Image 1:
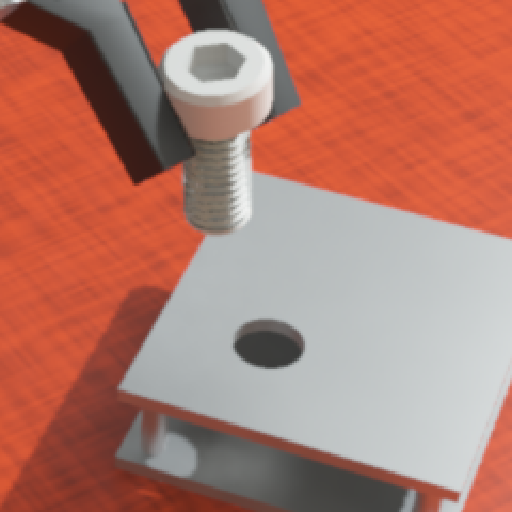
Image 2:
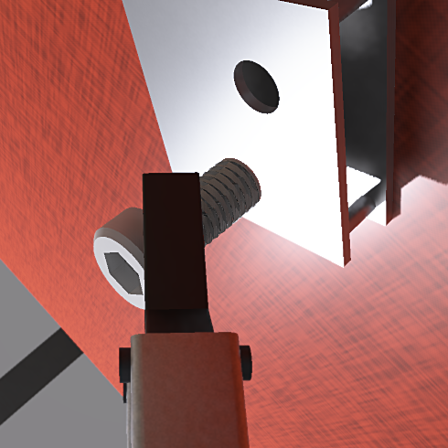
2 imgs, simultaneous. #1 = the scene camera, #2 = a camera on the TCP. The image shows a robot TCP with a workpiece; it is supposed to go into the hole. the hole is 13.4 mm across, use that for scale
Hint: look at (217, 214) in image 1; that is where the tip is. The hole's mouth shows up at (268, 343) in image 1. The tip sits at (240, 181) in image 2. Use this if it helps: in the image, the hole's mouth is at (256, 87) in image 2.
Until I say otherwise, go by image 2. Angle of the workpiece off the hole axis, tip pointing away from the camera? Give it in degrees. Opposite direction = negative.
7
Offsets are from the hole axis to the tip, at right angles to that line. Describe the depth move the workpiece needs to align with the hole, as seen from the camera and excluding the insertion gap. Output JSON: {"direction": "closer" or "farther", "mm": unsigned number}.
{"direction": "farther", "mm": 6.1}
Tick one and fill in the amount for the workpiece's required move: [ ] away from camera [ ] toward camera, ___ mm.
Away from camera, 6.1 mm
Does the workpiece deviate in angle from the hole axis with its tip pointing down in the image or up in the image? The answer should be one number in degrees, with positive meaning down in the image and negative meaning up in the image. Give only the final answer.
2
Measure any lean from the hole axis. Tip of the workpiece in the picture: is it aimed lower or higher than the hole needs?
lower
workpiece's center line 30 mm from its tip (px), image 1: (214, 77)
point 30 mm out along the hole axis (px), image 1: (285, 213)
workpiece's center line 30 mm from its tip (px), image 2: (135, 264)
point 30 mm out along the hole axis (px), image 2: (159, 163)
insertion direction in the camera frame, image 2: [0.73, -0.61, 0.31]
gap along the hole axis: 21.4 mm
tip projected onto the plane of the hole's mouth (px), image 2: (307, 124)
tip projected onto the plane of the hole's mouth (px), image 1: (208, 305)
